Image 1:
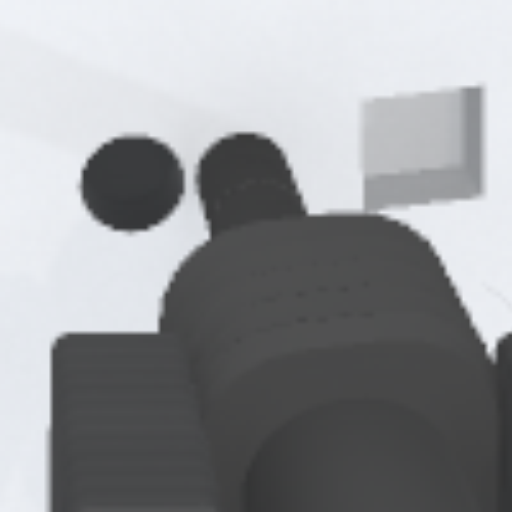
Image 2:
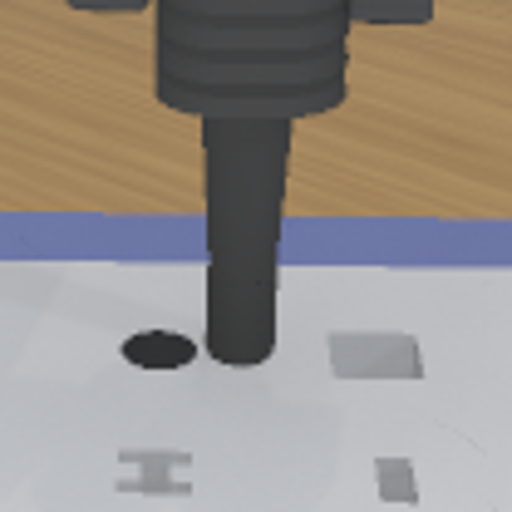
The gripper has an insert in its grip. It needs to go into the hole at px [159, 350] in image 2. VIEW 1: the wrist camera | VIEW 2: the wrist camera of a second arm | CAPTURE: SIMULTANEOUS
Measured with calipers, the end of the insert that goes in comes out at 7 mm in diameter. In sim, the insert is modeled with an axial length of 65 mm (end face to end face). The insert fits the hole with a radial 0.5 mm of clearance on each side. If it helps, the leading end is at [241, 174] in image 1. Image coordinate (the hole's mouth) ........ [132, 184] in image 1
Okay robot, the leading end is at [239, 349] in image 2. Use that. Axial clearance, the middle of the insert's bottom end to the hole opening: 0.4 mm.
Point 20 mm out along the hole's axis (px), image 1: [157, 301]
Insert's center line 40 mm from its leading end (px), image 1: [334, 445]
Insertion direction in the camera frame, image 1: [-0.01, -0.48, 0.88]
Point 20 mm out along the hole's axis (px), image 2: [160, 175]
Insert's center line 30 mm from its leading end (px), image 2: [248, 78]
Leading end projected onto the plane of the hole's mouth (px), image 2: [239, 352]
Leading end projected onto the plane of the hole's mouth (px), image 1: [241, 172]
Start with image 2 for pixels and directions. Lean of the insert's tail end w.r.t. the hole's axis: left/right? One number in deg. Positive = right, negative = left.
0.0
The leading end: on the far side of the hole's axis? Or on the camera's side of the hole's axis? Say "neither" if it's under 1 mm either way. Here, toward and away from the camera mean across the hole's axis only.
neither
